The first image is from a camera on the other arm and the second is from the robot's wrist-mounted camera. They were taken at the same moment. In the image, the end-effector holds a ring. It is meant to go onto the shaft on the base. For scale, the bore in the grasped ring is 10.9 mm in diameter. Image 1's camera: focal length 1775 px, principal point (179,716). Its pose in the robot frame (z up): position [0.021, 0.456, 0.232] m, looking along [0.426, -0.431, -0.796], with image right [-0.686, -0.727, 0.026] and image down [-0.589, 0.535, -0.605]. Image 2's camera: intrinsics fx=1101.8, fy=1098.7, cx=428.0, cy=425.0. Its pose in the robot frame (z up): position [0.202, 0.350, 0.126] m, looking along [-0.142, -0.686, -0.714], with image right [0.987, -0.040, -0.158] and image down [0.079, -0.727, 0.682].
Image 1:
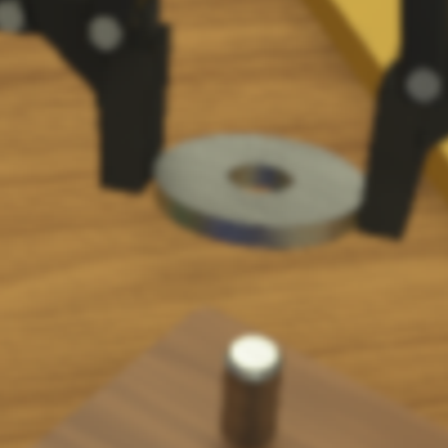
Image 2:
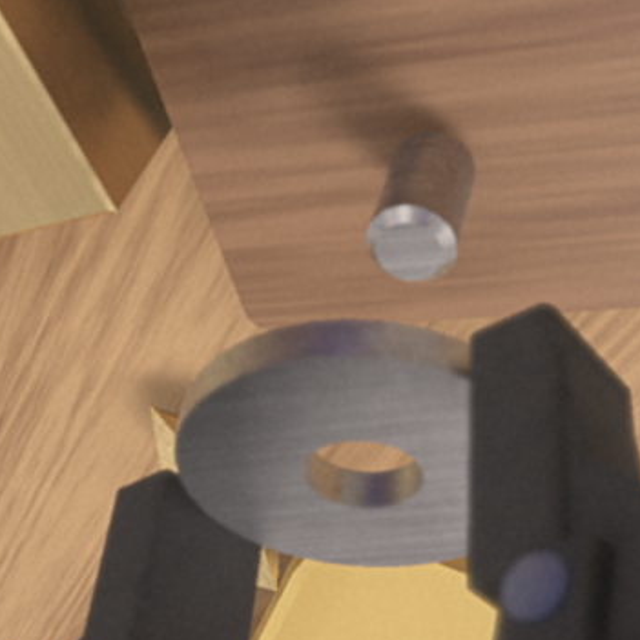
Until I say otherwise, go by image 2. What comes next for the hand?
Tilt the ring's tail end 9° left and 8° toward the camera, pivoting on its leading end. Move the ring 1.2 mm left and 0.7 mm away from the camera. Then slide it straight on.
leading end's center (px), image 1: (257,202)
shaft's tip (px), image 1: (254,353)
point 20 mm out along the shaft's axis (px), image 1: (261,259)
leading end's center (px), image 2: (366,439)
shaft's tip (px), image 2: (409,252)
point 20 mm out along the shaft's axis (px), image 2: (374,366)
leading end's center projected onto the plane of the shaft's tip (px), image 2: (420,250)
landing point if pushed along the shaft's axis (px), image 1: (247,350)
